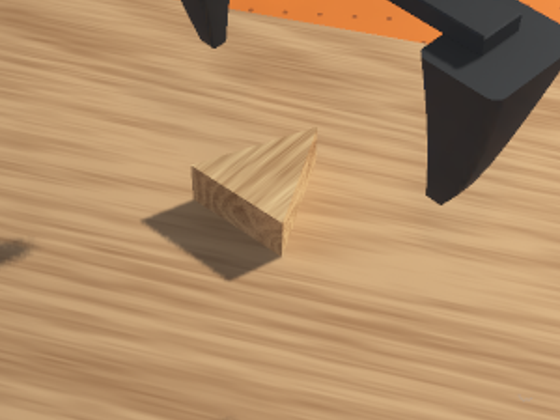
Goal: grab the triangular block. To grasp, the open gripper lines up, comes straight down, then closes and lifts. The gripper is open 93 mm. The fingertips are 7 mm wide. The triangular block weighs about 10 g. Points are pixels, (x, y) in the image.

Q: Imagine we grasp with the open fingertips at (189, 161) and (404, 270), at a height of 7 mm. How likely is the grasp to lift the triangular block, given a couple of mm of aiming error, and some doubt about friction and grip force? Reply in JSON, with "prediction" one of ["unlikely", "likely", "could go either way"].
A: {"prediction": "could go either way"}
